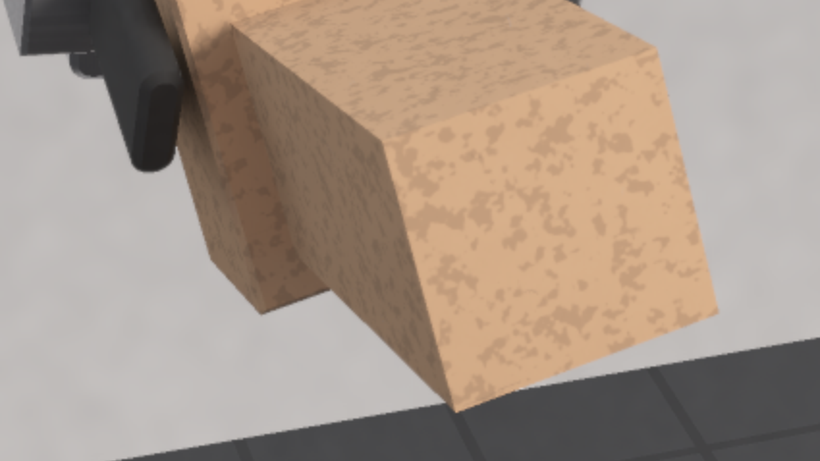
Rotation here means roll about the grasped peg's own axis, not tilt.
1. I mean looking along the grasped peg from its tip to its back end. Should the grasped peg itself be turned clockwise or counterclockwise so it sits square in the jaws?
clockwise
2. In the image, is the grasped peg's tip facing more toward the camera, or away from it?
toward
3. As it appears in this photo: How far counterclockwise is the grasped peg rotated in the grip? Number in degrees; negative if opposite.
15
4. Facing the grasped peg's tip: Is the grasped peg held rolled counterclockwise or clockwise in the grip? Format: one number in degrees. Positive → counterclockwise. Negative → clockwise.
15
